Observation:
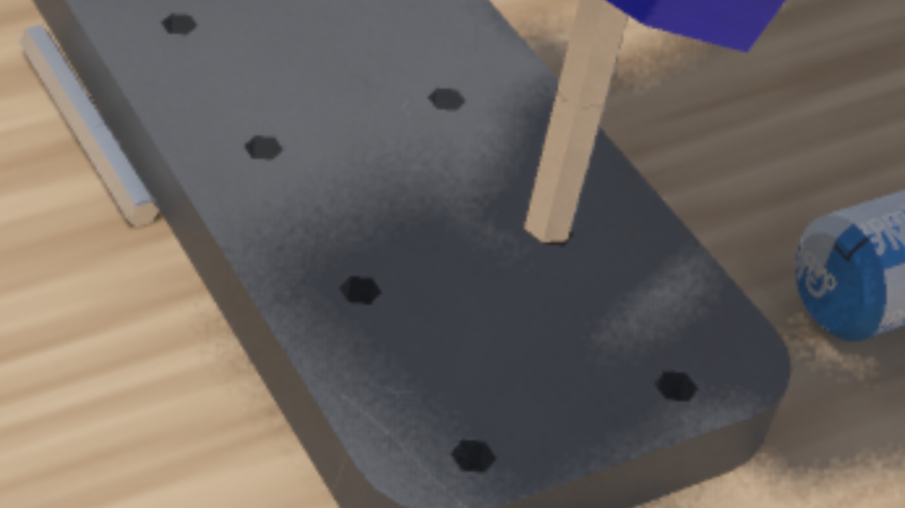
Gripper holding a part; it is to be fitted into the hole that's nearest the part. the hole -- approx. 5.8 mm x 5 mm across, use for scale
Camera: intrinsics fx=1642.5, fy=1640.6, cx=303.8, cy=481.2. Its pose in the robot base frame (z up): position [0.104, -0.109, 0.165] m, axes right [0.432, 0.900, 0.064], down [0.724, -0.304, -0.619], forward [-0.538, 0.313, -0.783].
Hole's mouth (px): x=473, y=456
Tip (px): x=548, y=227
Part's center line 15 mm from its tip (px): x=576, y=116
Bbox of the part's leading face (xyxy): [524, 211, 571, 244]
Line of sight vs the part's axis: 47 degrees
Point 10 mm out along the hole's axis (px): x=485, y=402
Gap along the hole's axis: 36.6 mm
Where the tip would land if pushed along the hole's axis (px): x=494, y=449
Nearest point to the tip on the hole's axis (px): x=524, y=234

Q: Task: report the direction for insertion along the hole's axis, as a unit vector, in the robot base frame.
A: [0.00, 0.00, -1.00]

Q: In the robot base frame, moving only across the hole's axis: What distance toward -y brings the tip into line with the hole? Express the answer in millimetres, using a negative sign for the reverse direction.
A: 2.9

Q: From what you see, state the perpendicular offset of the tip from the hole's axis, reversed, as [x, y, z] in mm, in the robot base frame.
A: [0.0, -2.9, 0.0]

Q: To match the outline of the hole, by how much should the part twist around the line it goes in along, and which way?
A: Clockwise, 15°.

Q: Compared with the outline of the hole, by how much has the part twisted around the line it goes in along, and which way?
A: Anticlockwise, 15°.

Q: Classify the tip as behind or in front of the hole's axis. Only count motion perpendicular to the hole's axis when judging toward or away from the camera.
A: Behind

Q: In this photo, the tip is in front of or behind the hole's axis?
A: Behind

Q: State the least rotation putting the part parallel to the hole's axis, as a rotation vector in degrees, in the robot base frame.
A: [0, -1, 0]

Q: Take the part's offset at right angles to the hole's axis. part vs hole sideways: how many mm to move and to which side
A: 2.3 mm, left
